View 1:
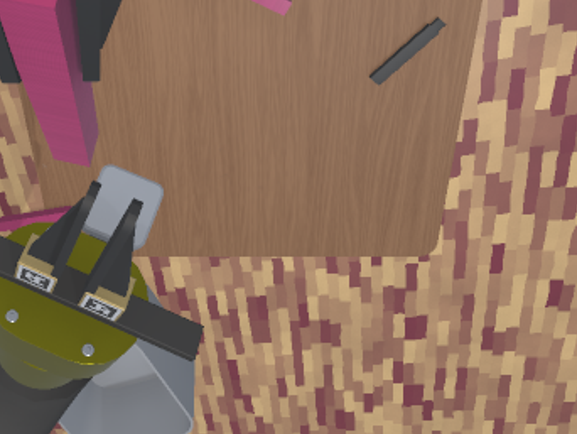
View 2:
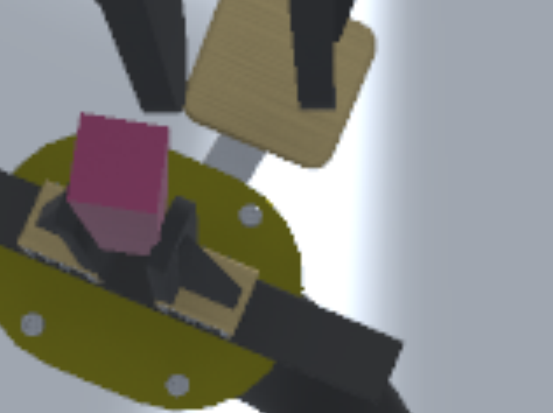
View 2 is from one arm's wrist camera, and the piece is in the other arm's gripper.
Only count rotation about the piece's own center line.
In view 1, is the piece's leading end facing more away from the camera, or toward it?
Away

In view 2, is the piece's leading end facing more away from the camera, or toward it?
Toward

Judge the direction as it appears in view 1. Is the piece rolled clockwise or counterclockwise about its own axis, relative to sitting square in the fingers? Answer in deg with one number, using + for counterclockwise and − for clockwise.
-15
